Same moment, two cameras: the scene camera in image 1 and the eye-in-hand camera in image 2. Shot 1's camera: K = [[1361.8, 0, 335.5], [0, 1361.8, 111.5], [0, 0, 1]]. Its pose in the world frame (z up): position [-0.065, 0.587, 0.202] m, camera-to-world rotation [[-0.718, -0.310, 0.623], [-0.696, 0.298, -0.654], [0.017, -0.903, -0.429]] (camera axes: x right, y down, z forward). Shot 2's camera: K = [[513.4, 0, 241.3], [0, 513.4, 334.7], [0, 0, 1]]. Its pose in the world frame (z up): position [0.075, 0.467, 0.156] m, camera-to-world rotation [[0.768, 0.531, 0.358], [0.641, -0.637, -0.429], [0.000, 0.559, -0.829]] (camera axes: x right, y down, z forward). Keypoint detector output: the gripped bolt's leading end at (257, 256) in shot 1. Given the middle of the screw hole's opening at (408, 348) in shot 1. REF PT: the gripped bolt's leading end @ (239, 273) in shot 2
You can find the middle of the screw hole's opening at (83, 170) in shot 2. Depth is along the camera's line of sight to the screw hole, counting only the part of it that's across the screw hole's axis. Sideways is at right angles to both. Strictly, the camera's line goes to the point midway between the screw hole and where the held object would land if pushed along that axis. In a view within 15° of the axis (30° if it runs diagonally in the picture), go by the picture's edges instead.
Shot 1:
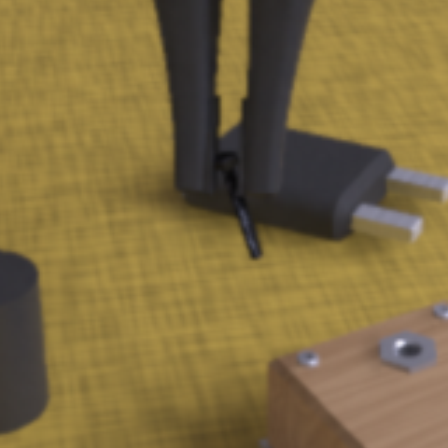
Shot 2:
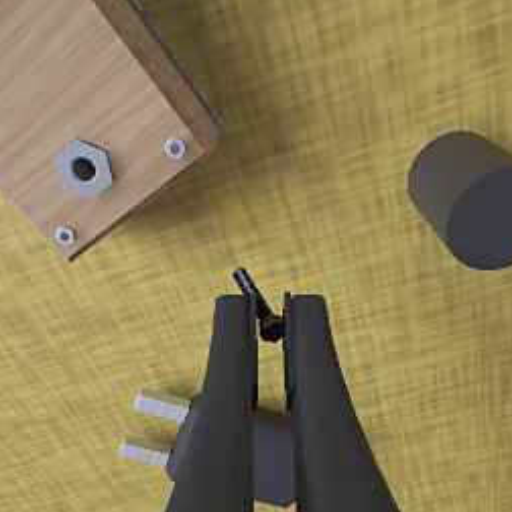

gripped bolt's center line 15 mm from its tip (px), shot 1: (235, 192)
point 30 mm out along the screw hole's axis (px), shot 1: (414, 209)
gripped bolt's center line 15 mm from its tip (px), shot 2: (261, 308)
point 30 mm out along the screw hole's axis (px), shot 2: (32, 228)
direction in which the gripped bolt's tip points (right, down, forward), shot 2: [-0.28, -0.54, 0.79]
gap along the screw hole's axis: 6 mm
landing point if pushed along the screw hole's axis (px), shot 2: (239, 259)
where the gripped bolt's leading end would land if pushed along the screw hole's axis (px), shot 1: (257, 283)

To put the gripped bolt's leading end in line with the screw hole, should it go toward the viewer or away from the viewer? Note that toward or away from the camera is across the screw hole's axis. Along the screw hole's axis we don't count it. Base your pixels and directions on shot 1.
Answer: toward

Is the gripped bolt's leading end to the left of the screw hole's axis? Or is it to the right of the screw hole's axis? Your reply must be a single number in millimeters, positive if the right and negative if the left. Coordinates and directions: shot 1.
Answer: -30

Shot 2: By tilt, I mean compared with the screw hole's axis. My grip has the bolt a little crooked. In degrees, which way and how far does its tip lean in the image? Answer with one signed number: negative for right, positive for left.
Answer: 15°

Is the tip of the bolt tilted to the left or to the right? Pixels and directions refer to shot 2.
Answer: The tip is tilted to the left.
